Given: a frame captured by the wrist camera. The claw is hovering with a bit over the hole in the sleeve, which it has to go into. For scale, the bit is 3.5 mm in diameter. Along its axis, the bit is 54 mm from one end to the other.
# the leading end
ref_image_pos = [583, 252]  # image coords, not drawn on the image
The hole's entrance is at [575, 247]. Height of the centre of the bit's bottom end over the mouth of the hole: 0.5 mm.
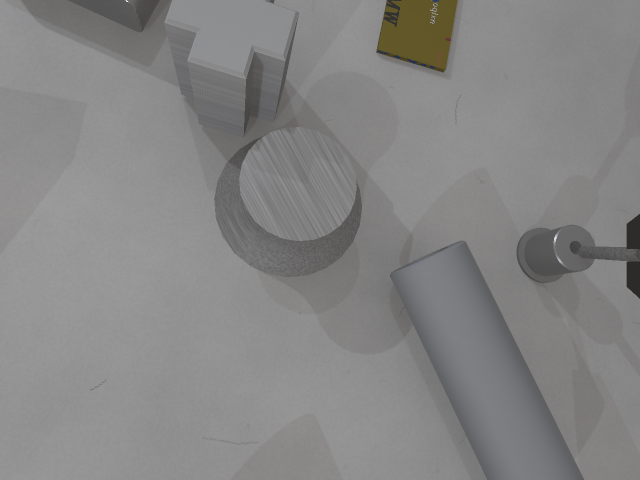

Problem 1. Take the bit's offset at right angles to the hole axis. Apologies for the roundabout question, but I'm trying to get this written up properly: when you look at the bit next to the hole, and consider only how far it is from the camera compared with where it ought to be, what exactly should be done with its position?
Move it closer to the camera
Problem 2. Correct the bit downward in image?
No
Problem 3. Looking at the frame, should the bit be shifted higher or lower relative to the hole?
Higher
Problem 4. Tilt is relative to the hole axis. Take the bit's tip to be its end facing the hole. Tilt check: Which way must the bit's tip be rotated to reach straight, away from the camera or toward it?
The tip must be rotated 12° toward the camera.
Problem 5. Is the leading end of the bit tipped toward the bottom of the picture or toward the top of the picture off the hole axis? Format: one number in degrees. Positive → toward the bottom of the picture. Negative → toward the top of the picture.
-8
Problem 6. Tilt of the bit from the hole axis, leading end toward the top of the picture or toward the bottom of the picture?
up
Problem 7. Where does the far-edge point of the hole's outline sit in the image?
[581, 246]
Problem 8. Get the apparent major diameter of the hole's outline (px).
14
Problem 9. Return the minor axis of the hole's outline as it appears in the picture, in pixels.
12
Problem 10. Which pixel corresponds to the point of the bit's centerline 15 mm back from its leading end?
[616, 253]
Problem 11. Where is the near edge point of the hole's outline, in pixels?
[570, 248]
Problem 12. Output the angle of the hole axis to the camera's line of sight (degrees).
40
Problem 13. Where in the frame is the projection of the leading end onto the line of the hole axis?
[577, 247]
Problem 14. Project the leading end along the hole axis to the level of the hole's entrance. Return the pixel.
[582, 252]
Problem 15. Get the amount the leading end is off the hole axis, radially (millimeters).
2
